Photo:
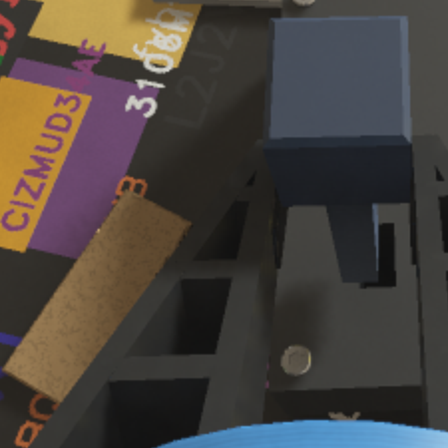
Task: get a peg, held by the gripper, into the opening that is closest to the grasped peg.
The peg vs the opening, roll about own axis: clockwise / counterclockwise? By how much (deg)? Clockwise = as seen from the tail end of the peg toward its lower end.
0°
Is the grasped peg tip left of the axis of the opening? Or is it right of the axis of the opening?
Left
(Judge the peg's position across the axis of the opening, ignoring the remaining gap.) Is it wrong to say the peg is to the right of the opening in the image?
Yes
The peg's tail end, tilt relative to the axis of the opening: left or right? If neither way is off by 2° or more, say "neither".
neither
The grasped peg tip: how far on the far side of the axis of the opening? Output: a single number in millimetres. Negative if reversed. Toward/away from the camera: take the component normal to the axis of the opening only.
-0.6
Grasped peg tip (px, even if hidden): [360, 249]
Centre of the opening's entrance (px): [377, 255]
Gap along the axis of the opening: 7.7 mm
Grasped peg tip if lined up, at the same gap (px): [376, 244]
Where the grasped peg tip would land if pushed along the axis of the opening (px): [361, 259]
